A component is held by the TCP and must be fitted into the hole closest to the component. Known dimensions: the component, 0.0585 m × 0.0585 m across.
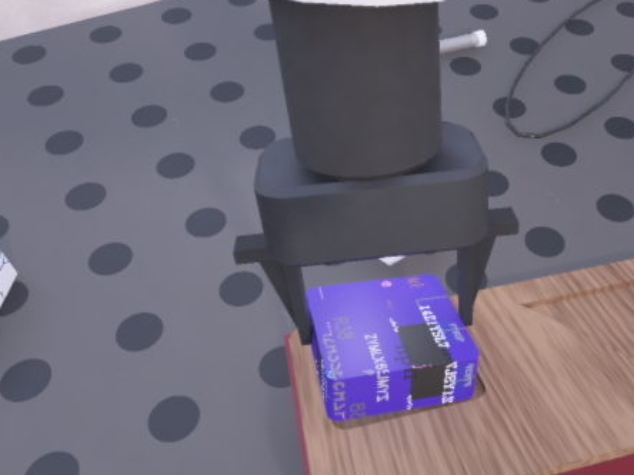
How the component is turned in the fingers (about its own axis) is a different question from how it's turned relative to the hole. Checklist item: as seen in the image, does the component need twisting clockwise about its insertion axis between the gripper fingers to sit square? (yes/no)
Yes
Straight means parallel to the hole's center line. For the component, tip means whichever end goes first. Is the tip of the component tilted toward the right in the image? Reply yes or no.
no
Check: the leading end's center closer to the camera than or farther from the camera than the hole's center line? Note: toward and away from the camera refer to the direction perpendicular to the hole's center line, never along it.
Closer
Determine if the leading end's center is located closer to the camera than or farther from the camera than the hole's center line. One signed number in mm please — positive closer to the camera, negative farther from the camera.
2.4
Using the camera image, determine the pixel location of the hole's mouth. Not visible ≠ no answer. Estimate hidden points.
(395, 362)
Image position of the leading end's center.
(386, 360)
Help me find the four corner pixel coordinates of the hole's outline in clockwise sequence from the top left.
(313, 333), (443, 306), (489, 395), (334, 432)
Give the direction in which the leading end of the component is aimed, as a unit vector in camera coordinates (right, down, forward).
[-0.05, 0.84, 0.54]
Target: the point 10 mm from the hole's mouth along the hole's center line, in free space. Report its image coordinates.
(393, 344)
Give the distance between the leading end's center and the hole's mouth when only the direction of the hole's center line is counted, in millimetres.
3.9
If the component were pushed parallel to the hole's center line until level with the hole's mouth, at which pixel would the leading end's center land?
(387, 367)
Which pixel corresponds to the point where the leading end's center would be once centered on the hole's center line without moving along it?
(394, 355)
